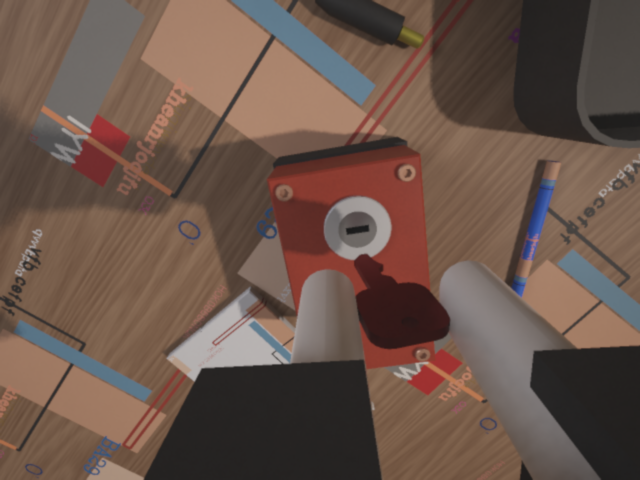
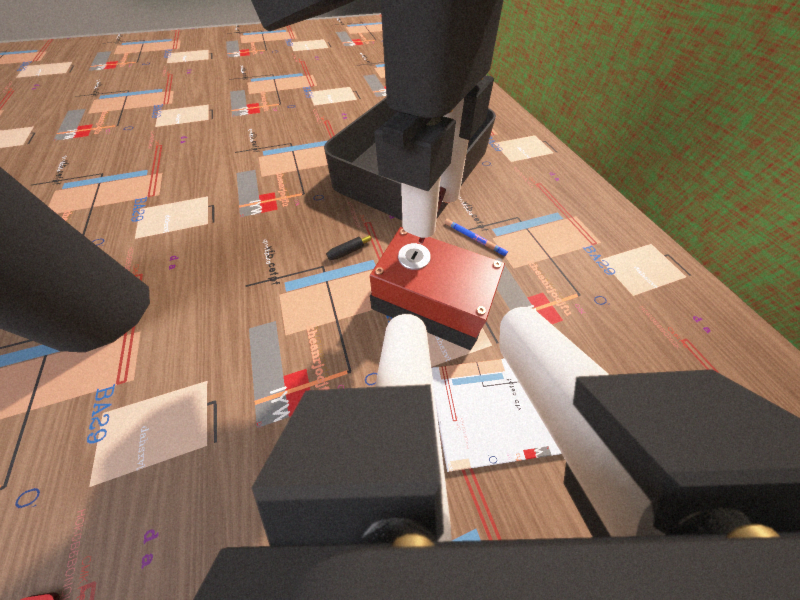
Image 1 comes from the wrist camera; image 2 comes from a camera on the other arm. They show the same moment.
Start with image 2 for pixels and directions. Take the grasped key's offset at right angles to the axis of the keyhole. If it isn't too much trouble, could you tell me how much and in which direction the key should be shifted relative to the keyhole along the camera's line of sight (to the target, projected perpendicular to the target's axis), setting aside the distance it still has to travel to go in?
1.2 mm away from the camera

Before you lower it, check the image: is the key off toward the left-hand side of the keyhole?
No

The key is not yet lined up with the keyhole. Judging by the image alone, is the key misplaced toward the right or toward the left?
Toward the right

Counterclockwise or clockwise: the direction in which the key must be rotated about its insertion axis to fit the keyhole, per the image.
counterclockwise

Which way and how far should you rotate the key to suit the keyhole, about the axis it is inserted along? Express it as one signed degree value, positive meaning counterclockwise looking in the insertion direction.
+5.1°

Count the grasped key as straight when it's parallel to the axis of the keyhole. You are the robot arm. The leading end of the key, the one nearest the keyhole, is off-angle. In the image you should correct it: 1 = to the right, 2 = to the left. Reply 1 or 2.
1

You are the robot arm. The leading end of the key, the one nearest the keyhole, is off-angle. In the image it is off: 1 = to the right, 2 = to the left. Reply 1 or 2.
2

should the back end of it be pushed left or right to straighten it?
left
